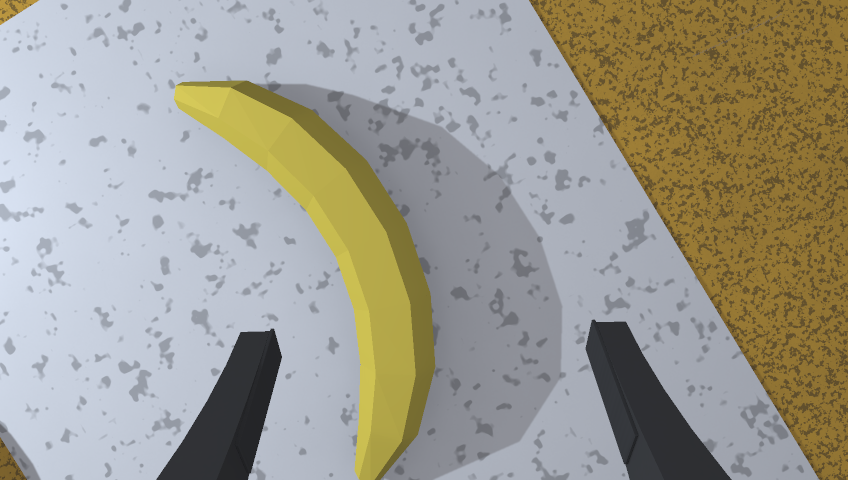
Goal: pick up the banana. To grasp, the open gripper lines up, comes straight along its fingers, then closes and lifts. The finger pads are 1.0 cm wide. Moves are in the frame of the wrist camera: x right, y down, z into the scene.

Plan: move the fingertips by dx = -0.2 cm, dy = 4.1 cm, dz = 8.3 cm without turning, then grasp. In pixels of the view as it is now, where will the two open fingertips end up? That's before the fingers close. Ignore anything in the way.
(330, 406) and (515, 402)

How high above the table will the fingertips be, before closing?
1.0 cm

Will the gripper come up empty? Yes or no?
No

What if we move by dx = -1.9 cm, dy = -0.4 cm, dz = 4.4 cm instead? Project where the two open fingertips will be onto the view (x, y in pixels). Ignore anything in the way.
(256, 304) and (485, 297)

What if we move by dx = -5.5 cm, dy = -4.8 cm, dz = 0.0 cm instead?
(40, 135) and (348, 126)

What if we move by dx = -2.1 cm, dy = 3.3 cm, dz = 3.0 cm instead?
(234, 434) and (482, 428)

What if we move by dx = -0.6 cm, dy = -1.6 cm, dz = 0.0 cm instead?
(252, 273) and (562, 264)

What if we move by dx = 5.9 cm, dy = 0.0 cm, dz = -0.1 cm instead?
(531, 343) and (845, 335)
